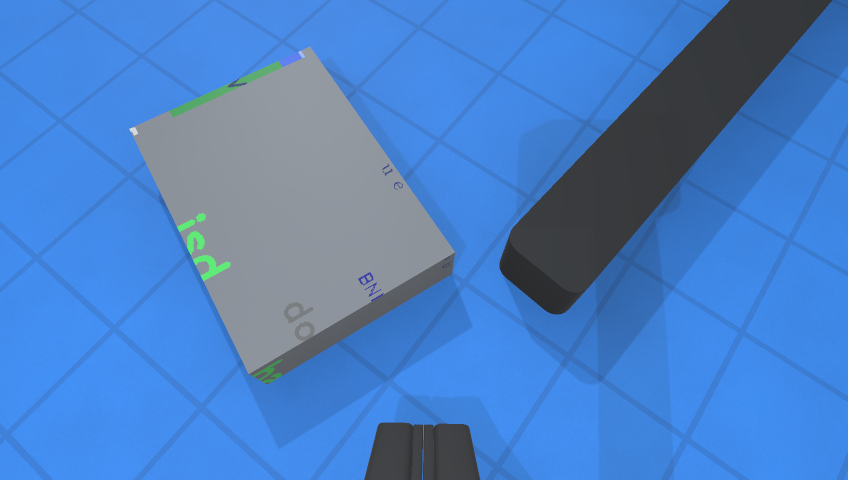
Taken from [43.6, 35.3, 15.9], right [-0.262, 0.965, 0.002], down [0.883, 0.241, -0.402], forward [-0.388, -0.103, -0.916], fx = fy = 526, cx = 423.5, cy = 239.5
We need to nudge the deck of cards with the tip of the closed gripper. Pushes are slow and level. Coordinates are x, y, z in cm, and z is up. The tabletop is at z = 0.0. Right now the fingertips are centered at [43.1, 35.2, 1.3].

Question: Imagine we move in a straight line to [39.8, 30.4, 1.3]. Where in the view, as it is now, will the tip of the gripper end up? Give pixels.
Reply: [293, 284]

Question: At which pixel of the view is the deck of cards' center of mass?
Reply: [290, 201]

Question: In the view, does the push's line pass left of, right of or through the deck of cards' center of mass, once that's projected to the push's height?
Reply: Left of it

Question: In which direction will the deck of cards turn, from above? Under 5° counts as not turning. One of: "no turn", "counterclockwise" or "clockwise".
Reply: clockwise
